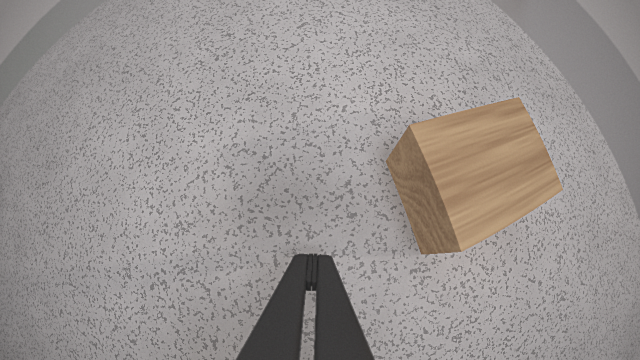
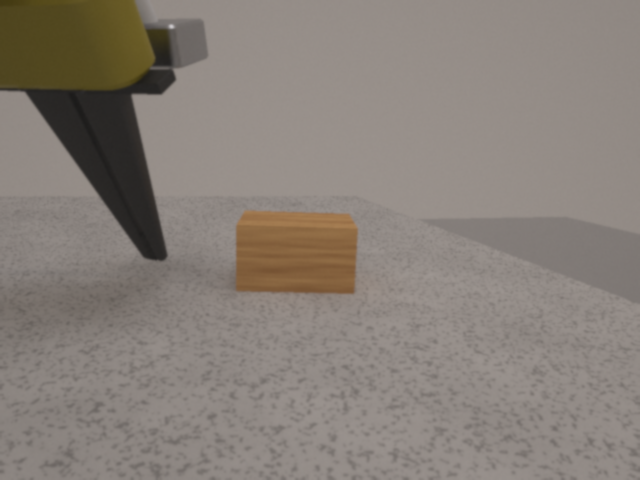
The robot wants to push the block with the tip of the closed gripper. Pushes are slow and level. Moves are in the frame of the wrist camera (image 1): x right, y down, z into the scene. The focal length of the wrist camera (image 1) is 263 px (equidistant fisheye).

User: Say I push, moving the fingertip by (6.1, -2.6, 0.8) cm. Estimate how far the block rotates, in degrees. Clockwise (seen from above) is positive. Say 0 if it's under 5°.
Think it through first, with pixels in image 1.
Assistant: The push goes from (313, 257) to (434, 199).
In image 1, it goes mostly right.
The center of mass is at (477, 174). Projected to the push's height, it's at (471, 178).
The push's line passes through the center of mass.
Pushing right, through the center of mass, slides it with almost no turn.
Answer: 0
